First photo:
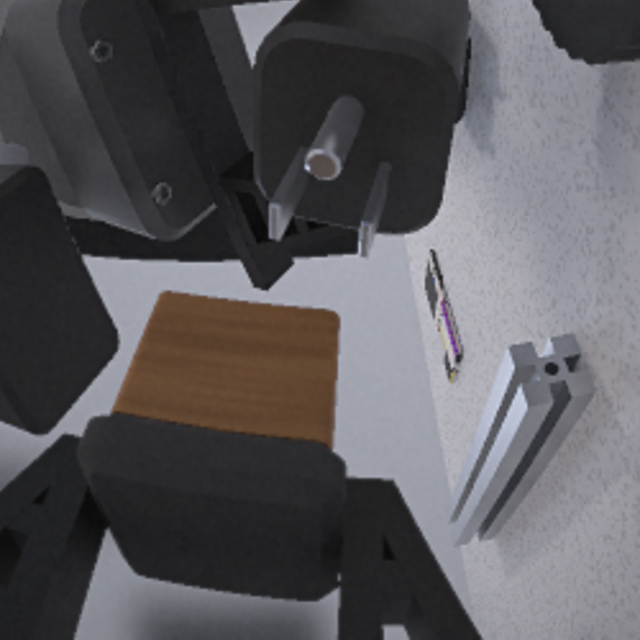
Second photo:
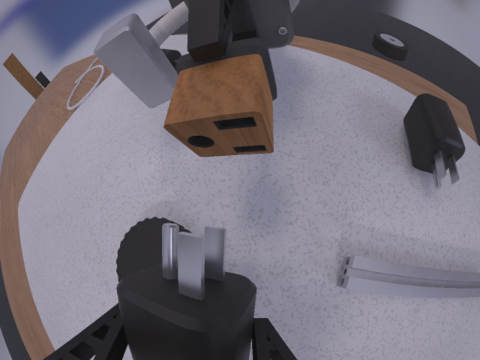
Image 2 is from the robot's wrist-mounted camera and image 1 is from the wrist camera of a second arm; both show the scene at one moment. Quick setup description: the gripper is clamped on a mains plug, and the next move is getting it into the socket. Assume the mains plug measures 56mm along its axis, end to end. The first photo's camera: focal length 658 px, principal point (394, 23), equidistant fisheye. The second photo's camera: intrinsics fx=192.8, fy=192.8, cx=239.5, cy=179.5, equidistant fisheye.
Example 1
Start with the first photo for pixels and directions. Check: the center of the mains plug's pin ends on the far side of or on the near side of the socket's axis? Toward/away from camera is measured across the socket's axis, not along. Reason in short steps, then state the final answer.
The first photo: tip at (320, 203), socket at (251, 370)
The second photo: tip at (187, 227), socket at (222, 139)
Let g be the gap along the axis, d the offset away from the first photo's camera, and s the offset to the right in the first photo
s ≈ 4.4 mm
In the first photo it looks 23.4 mm out along the axis: 0.76 g - 0.65 d + 0.02 s = 23.4
In the second photo it looks -7.2 mm across the axis (right is positive): 0.85 d + 0.53 s = -7.2
Solving: g = 21.1 mm, d = -11.2 mm
So: near side
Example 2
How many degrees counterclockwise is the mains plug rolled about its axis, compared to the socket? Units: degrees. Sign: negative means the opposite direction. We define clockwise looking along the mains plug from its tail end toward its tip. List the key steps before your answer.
Across its tip, its midline runs from (268, 192) to (372, 213)
Matched to the socket, that would run from (268, 193) to (372, 212)
So it's rolled about 1° counterclockwise
So: 1
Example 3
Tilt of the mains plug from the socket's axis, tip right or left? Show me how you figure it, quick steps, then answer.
Tip at (320, 203)
50 mm back along its center line: (383, 58)
If it were straight, that would be at (342, 64)
The difference has a component of 38.4 px right
At about 5.0 px/mm, that's 38.4 / 5.0 = 7.7 mm
Its tail end leans asin(7.7 / 50) = 9° that way, so its tip points left
So: left
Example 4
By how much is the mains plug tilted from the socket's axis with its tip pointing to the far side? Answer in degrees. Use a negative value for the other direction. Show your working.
Tip at (320, 203)
50 mm back along its center line: (383, 58)
If it were straight, that would be at (342, 64)
The difference has a component of 16.1 px to the near side
At about 4.69 px/mm, that's 16.1 / 4.69 = 3.4 mm
Its tail end leans asin(3.4 / 50) = 4° that way, so its tip points to the far side
So: 4
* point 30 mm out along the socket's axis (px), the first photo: (284, 224)
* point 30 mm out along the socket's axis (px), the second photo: (212, 270)
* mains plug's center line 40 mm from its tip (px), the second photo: (190, 342)
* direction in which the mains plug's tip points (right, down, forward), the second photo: [0.05, -0.99, 0.09]
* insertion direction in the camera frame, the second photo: [0.06, -0.97, 0.26]
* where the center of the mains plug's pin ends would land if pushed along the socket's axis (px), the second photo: (196, 152)
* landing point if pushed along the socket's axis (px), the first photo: (303, 311)
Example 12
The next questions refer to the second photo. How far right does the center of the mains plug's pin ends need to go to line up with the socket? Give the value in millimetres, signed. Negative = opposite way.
6.4
